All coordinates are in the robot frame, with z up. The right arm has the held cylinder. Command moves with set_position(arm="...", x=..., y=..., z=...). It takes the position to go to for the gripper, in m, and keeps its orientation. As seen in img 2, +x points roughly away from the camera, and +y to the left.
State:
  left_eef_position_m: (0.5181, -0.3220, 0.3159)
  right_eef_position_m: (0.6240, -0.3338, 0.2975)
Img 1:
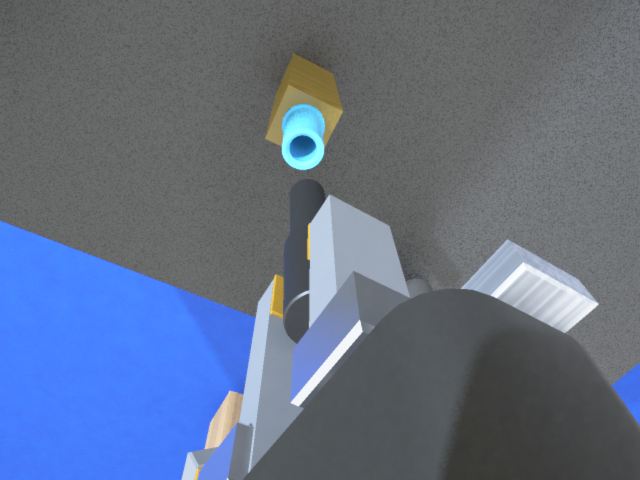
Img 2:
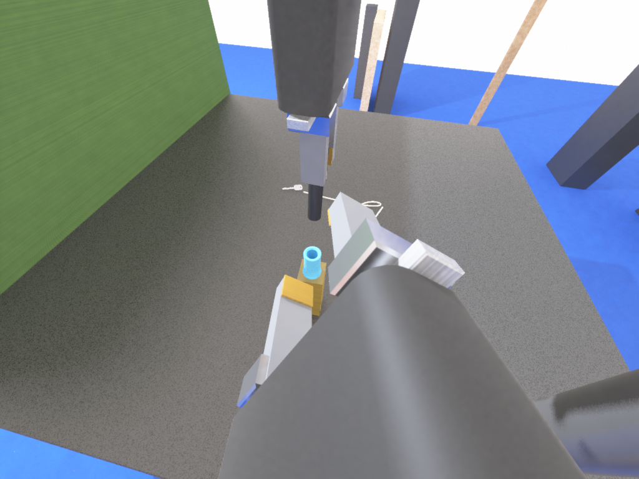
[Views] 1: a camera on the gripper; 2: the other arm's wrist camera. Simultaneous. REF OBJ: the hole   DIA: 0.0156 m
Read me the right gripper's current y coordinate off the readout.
-0.3338 m
